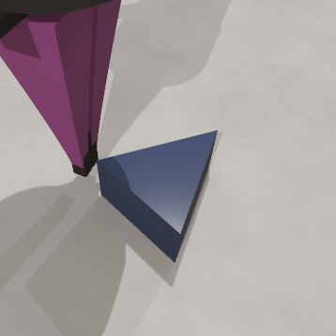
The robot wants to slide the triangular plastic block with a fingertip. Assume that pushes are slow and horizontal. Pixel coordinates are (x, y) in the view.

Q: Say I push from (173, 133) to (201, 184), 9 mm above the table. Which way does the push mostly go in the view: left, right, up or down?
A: down

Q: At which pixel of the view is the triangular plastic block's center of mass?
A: (163, 188)

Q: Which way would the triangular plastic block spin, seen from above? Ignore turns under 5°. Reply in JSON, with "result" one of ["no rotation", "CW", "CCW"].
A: {"result": "CW"}
